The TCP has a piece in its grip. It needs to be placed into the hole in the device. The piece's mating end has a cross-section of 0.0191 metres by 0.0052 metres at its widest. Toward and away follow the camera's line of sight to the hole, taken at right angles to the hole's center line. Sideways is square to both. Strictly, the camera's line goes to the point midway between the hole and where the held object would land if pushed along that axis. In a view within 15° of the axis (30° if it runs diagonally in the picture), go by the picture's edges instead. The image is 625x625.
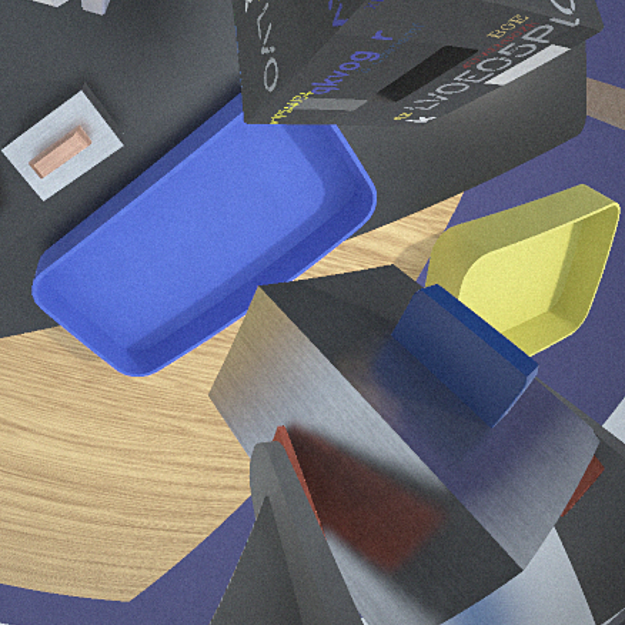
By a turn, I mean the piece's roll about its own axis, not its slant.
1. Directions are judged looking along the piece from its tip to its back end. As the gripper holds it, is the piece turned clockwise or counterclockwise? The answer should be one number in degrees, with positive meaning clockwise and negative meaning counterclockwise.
-19.6
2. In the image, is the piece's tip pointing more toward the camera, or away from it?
toward
